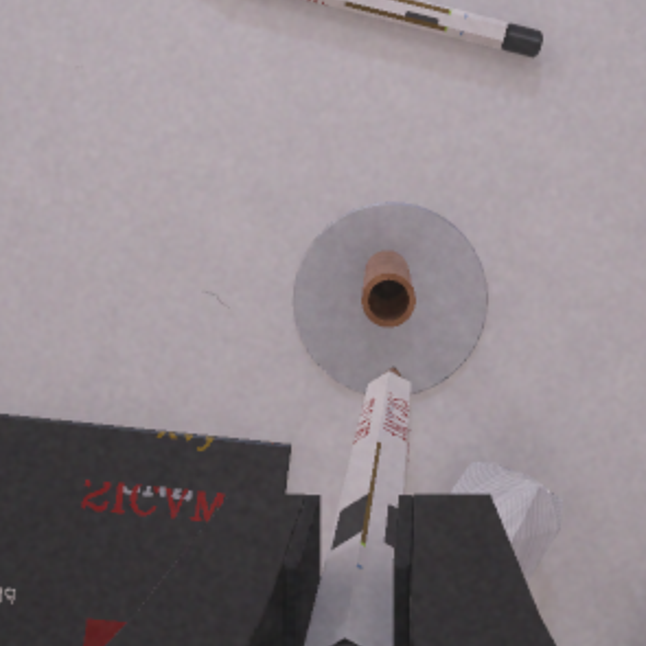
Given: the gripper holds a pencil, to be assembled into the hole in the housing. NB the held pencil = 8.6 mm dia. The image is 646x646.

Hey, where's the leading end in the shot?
(393, 368)
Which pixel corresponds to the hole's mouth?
(388, 300)
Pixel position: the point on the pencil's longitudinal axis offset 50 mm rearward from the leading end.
(380, 457)
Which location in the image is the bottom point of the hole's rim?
(388, 320)
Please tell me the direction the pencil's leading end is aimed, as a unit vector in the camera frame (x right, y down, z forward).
[0.00, 0.00, 1.00]
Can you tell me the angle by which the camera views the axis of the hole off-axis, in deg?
9 degrees
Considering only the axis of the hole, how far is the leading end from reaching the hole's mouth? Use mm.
Unclear from nearly end-on: probably 34 to 58 mm. A look from the side would help.
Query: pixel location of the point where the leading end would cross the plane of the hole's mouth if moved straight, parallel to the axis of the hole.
(390, 325)
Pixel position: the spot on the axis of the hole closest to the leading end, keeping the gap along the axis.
(391, 337)
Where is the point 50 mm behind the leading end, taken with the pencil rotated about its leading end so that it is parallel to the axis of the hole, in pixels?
(399, 454)
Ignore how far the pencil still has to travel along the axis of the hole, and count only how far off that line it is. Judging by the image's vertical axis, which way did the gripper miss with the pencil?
Down
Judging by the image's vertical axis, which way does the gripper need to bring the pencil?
Up
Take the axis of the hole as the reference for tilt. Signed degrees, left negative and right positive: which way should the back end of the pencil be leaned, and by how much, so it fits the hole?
+3°
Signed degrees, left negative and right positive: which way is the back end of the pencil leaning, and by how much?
-3°
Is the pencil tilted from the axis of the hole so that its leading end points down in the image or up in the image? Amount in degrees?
0 degrees
